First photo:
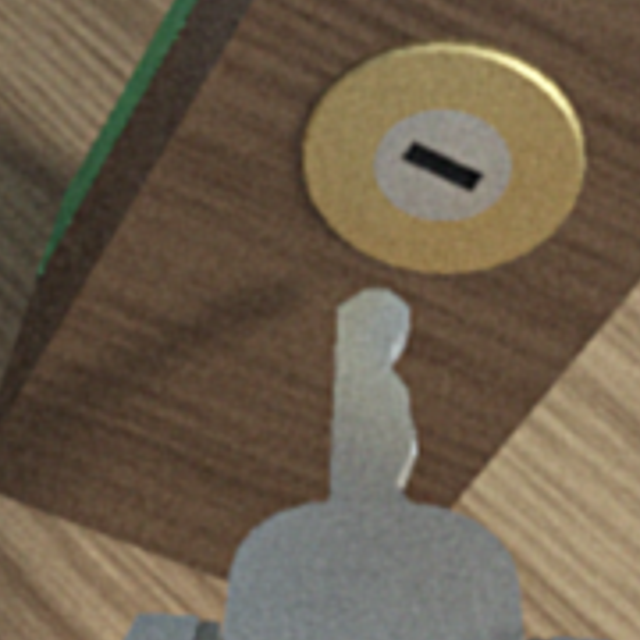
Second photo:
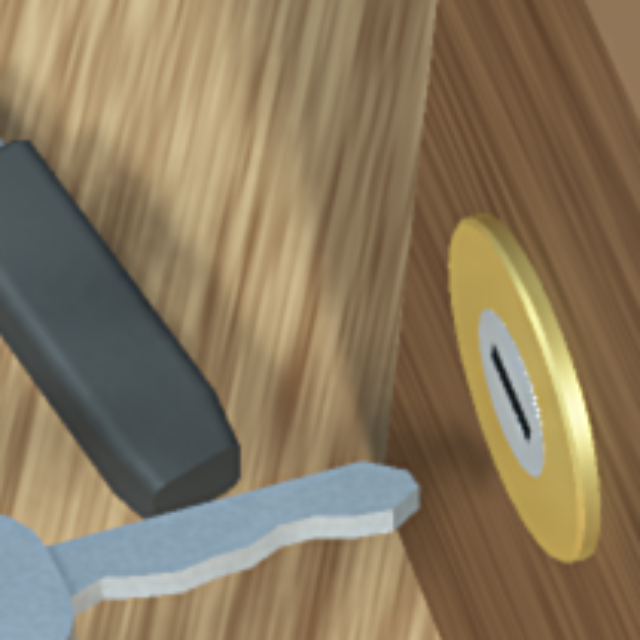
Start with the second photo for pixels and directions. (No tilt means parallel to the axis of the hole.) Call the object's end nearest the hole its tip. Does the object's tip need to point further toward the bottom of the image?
No
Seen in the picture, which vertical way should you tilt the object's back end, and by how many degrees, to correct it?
Down, 2°
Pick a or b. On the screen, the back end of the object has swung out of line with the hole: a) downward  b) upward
b
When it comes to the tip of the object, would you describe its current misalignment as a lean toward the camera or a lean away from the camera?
Away
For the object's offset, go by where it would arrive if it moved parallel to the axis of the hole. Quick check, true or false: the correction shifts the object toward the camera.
True
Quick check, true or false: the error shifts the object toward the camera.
False
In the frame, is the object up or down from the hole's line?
It's down from the line in the frame.
